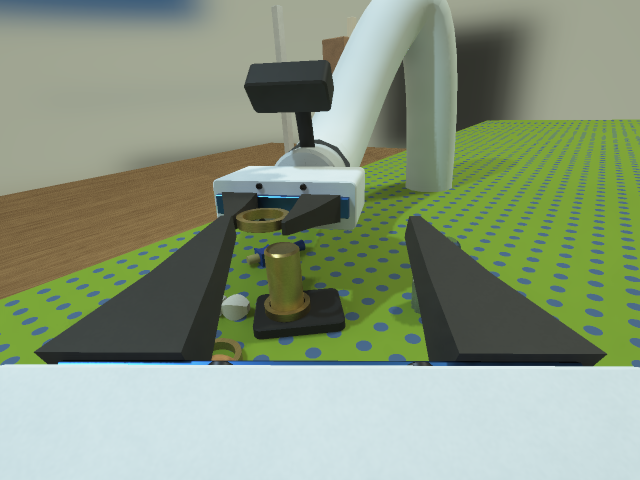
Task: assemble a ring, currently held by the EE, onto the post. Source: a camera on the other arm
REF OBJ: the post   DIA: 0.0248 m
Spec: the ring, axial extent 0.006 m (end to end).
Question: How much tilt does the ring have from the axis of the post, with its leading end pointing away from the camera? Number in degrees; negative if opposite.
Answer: -2

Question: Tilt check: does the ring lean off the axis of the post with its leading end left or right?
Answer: Left

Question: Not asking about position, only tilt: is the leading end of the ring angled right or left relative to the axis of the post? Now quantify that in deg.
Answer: Left, 2°

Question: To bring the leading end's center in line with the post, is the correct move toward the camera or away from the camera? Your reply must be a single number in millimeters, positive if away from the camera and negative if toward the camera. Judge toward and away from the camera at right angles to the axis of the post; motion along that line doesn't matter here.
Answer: +6.7

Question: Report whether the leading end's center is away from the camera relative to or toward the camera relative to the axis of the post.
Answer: Toward

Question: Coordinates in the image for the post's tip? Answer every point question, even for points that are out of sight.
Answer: [281, 247]

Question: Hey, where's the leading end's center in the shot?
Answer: [264, 224]

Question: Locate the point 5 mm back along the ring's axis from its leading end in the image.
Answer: [263, 217]

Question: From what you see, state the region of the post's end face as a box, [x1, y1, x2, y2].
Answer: [265, 241, 296, 254]

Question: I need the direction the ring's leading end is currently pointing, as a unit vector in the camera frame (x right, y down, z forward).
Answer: [0.03, 0.93, 0.36]

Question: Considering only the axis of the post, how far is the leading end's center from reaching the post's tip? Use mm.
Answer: 21.0 mm

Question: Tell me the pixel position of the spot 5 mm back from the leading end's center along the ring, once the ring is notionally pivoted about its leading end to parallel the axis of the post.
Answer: [263, 217]

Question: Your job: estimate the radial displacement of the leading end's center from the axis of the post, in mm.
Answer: 11.8 mm
